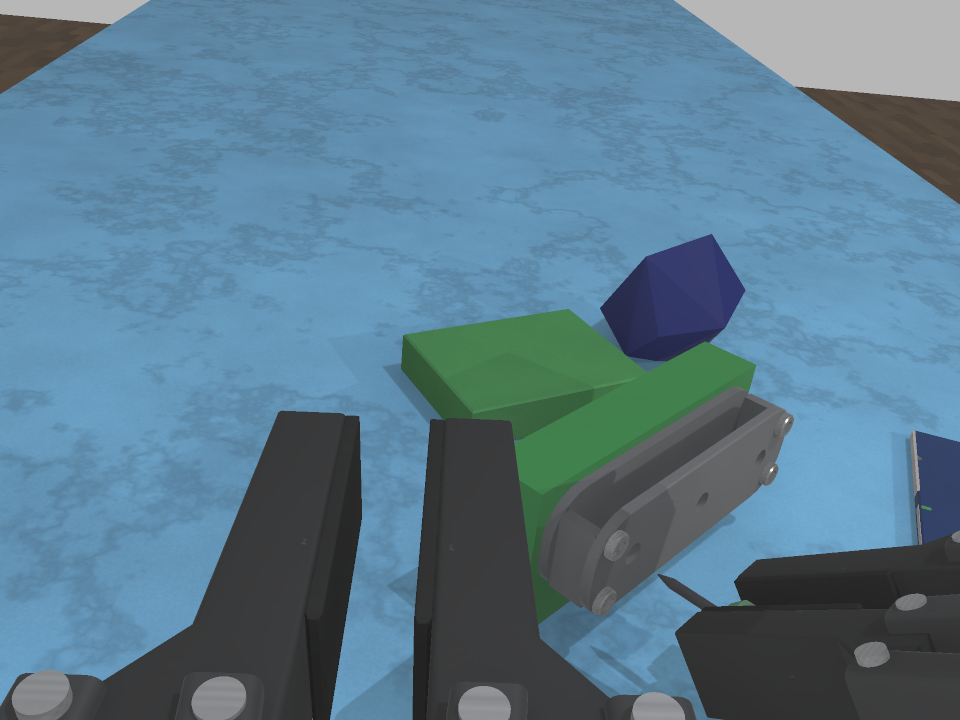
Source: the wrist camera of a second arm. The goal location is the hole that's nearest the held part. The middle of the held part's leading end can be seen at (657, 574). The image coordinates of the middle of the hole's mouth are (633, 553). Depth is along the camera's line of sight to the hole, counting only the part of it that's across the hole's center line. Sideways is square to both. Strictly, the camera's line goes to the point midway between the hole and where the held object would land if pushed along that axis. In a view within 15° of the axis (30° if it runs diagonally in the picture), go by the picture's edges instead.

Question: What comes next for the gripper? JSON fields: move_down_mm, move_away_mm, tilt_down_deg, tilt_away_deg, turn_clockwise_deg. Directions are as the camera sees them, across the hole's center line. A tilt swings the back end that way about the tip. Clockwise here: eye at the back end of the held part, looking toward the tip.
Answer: {"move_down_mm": -0.9, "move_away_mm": -0.7, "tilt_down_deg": 0, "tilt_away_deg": 0, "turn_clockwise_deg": 0}
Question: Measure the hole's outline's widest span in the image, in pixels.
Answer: 24 px
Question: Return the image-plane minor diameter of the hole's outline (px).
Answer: 9 px
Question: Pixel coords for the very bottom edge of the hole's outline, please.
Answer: (626, 563)
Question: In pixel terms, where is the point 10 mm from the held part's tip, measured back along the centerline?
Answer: (698, 600)
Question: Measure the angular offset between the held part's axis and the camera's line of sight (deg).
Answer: 71 deg
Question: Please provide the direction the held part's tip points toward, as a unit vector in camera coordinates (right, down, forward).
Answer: [-0.72, -0.41, 0.57]
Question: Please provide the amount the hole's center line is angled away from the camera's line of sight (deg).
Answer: 69 deg
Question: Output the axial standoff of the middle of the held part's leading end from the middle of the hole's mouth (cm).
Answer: 0.67 cm
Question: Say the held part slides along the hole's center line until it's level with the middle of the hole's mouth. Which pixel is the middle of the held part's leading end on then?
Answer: (631, 557)
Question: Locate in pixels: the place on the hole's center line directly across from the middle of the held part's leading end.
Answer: (659, 570)
